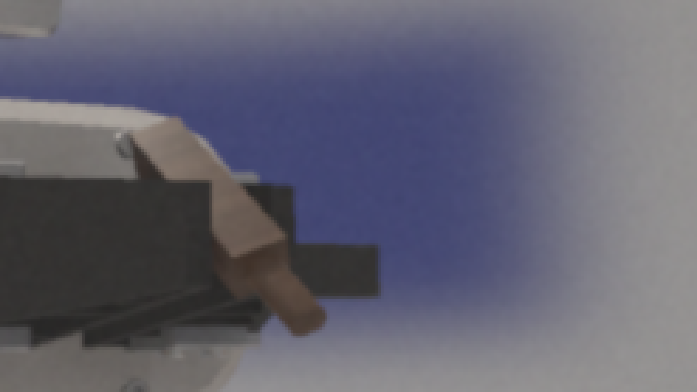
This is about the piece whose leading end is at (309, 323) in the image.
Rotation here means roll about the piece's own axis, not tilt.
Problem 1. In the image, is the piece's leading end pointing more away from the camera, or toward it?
toward
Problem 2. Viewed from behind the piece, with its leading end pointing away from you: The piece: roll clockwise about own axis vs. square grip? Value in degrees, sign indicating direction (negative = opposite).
25
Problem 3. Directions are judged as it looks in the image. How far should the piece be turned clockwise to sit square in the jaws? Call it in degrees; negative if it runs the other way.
25
